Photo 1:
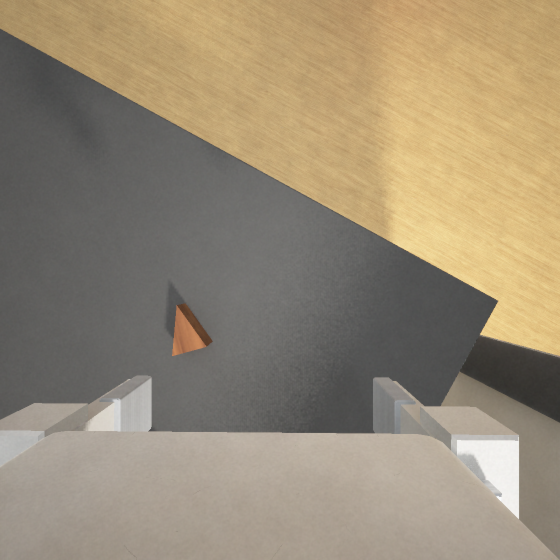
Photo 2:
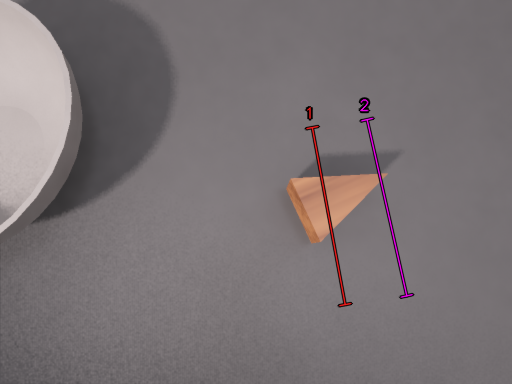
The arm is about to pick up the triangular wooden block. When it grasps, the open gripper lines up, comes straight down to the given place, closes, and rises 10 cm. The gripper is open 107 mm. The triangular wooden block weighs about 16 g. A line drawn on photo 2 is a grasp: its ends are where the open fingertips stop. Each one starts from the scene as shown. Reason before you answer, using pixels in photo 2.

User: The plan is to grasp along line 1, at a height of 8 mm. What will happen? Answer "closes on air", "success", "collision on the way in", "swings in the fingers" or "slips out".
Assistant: Open fingertips: [312, 127] and [345, 304]
Way in: clear.
The fingers overlap it by 19 mm from their tips.
Width at the pads: 34 mm
Once gripped, the pads press on it head-on.
Weight: about 16 g
Center of mass: [327, 201], 2 mm horizontally from the middle of where it's gripped
The pads can hold that.
Answer: success

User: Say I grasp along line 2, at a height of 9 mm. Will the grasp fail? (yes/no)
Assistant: Open fingertips: [367, 119] and [406, 295]
Way in: clear.
The fingers overlap it by 19 mm from their tips.
Width at the pads: 5 mm
Once gripped, the pads press on it about 20° from head-on.
Weight: about 16 g
Center of mass: [327, 201], 29 mm horizontally from the middle of where it's gripped
The pads can hold that.
Answer: no
